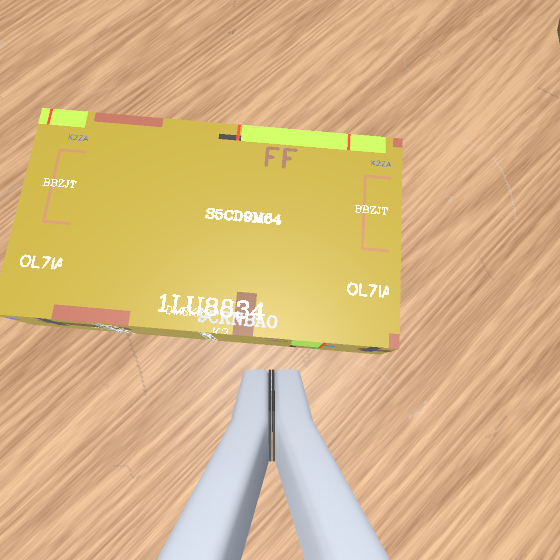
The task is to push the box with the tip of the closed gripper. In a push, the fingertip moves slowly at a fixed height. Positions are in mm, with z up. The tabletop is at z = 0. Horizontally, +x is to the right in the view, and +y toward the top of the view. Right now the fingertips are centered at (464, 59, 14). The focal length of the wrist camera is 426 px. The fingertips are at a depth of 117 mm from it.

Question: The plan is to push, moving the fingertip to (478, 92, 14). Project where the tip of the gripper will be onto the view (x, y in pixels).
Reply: (321, 277)

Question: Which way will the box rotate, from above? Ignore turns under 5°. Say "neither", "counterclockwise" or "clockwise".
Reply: counterclockwise

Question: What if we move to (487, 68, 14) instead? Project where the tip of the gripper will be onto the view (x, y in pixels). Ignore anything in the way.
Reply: (353, 361)

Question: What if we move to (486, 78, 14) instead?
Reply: (350, 327)

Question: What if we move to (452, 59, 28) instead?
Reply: (223, 394)

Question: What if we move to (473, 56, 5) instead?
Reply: (305, 403)

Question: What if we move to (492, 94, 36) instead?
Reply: (388, 248)
